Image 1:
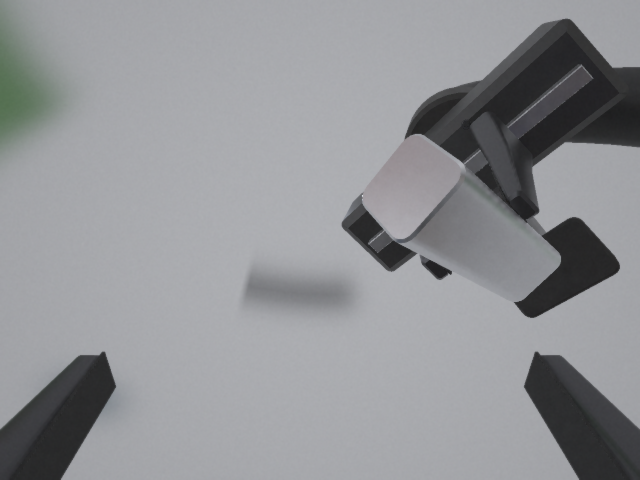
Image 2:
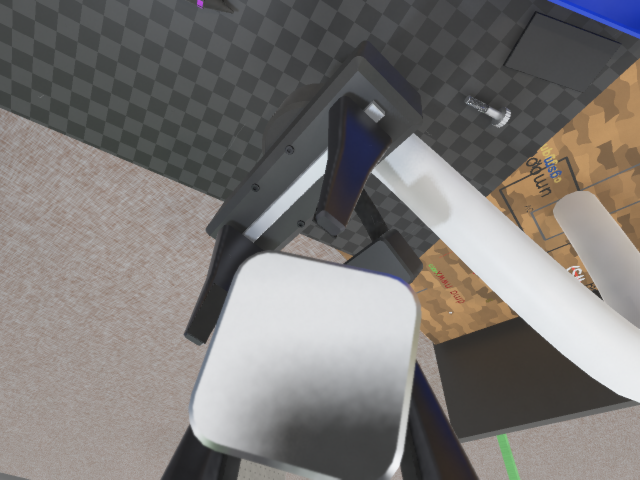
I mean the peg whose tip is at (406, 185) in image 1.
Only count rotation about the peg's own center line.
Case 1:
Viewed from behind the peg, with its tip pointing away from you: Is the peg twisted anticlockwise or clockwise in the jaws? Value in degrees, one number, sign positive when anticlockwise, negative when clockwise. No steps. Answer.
-13.9

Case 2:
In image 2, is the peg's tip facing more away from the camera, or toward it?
away

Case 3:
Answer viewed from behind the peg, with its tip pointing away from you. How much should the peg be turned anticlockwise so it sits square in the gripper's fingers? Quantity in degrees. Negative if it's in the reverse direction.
13.9

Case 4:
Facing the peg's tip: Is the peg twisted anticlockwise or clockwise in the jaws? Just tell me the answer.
anticlockwise
